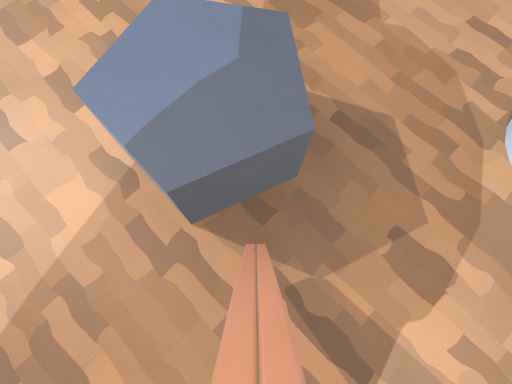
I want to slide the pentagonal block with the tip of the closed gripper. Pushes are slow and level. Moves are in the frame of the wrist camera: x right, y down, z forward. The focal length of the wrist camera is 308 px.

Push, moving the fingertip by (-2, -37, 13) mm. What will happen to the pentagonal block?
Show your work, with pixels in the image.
The push goes from (255, 256) to (250, 160).
In the image, it goes mostly up.
The center of mass is at (208, 110). Projected to the push's height, it's at (210, 118).
The push's line passes right of the center of mass.
Pushing up, right of the center of mass, turns it counterclockwise.
Answer: It slides, and turns counterclockwise by about 10° (seen from above).
